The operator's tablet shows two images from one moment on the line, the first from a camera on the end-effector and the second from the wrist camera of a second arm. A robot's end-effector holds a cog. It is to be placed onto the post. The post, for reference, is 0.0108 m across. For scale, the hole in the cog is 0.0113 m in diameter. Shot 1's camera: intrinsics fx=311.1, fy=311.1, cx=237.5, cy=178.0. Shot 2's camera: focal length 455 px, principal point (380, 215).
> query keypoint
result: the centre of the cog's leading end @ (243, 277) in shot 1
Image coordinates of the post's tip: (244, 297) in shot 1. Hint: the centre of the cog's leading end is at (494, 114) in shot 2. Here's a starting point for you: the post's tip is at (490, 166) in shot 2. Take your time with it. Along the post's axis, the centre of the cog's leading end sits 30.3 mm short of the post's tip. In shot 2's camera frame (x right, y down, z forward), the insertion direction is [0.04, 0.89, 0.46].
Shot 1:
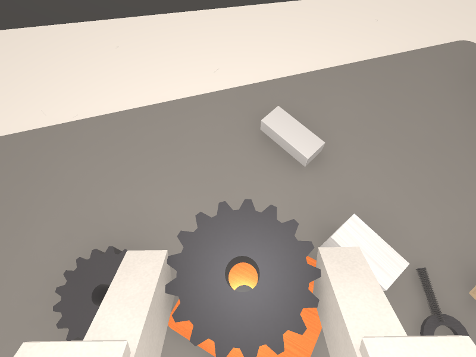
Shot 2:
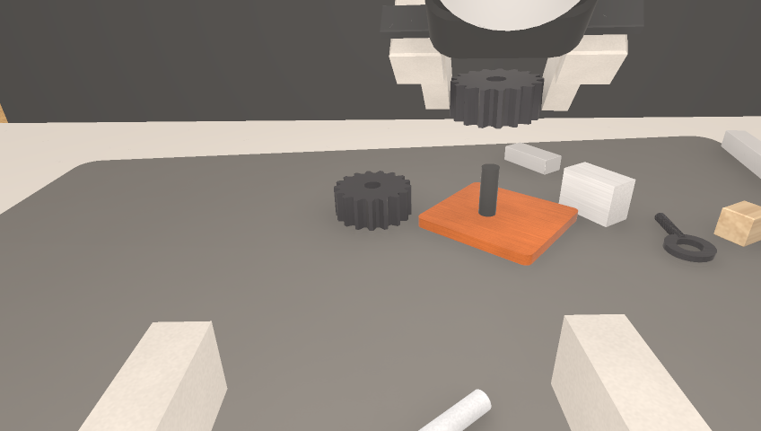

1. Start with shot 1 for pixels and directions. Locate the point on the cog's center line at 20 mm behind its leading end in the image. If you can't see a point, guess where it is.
(242, 273)
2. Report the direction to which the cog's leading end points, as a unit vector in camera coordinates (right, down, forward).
[0.03, 0.36, 0.93]
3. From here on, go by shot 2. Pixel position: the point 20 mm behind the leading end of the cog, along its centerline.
(496, 79)
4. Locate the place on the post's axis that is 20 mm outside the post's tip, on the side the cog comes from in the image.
(493, 134)
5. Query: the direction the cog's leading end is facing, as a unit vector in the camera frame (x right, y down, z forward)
[0.06, 0.87, 0.49]
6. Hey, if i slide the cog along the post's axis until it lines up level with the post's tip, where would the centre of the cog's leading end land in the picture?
(490, 163)
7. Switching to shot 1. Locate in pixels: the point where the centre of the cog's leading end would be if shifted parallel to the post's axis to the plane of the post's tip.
(243, 284)
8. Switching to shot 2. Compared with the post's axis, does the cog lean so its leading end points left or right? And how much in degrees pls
right, 1°
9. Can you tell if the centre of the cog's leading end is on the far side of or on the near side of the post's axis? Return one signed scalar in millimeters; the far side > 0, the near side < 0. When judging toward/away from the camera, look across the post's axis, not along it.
5.4
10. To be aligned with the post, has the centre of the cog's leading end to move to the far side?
no
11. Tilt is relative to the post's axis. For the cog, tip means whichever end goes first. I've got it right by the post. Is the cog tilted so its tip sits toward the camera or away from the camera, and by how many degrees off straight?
Tip away from the camera, 3°
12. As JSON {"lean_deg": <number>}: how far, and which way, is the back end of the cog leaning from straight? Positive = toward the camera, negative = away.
{"lean_deg": 3}
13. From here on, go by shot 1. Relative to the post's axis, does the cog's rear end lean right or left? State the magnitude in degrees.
left, 1°
